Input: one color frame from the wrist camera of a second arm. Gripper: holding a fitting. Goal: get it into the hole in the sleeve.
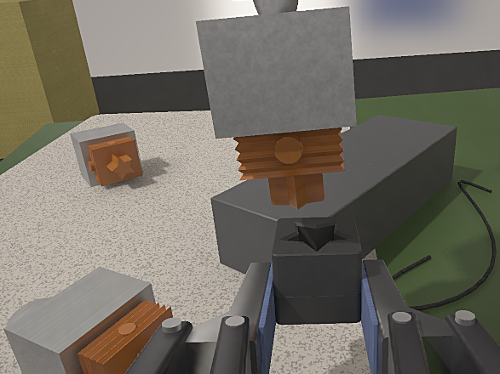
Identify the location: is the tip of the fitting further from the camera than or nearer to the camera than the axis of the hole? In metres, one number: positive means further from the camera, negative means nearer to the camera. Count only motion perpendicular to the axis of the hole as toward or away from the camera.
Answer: 0.0009
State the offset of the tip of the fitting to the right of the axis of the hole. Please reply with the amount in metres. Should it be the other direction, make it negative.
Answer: -0.0052
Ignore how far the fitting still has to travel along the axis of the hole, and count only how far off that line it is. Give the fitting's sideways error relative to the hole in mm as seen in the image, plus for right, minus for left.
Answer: -5.2 mm
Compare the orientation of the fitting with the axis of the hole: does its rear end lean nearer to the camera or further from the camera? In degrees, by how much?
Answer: 0°
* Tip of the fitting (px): [298, 200]
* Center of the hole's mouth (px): [316, 233]
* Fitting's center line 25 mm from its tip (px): [289, 119]
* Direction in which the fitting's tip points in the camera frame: [0.09, 0.93, 0.35]
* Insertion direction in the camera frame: [0.02, 0.94, 0.34]
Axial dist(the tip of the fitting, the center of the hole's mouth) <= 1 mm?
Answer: No
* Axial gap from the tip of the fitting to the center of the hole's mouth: 0.0112 m
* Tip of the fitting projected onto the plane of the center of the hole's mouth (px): [299, 233]
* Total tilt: 4°
